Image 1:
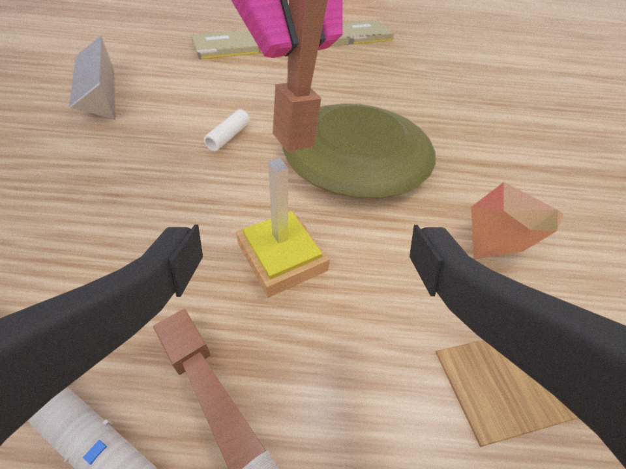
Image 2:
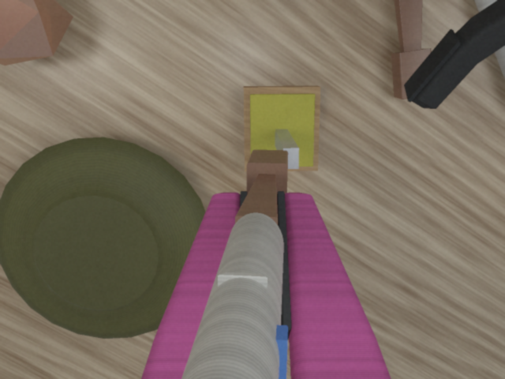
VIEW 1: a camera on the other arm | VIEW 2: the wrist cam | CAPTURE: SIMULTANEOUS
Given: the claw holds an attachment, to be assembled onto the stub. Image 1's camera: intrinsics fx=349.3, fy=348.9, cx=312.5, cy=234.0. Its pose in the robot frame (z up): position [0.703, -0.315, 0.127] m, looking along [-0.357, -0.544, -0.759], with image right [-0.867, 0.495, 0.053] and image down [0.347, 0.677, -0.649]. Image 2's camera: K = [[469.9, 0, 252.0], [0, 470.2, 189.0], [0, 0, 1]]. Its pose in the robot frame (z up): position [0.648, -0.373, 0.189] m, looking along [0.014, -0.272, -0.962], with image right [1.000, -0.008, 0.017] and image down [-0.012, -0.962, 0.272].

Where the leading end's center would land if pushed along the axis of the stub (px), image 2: (268, 165)
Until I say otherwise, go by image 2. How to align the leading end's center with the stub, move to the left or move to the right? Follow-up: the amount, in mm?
6.8 mm right
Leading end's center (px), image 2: (269, 170)
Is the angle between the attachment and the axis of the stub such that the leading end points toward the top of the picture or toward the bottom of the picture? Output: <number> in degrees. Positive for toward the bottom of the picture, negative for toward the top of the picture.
0
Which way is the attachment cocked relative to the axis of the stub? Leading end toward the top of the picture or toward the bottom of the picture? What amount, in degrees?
0°
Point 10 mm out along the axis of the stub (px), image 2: (294, 166)
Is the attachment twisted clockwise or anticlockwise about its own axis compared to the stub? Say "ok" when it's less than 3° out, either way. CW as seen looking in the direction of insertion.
ok
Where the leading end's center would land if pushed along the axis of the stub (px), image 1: (292, 156)
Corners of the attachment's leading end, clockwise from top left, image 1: (271, 133), (298, 128), (314, 147), (287, 152)
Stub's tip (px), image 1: (278, 164)
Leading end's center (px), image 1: (293, 140)
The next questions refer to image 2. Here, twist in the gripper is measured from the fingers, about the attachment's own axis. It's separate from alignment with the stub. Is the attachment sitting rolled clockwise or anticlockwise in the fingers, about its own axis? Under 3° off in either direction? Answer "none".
none
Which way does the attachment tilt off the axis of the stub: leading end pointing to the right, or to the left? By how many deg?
5° right
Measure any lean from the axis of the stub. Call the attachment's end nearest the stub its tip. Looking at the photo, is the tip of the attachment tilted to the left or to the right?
To the right.
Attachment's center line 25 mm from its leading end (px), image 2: (265, 195)
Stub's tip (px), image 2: (290, 158)
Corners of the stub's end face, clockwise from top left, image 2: (283, 148), (298, 148), (298, 168), (283, 169)
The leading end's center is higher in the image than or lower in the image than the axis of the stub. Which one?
Lower
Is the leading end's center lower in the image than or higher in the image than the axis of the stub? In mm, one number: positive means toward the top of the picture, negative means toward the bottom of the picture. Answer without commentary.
-1.9
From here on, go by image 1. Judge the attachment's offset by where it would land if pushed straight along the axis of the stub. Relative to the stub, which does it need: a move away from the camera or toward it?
toward
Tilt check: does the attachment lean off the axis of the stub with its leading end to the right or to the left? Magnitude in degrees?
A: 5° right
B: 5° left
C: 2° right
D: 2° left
B
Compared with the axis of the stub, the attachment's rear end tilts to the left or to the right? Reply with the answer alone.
Right
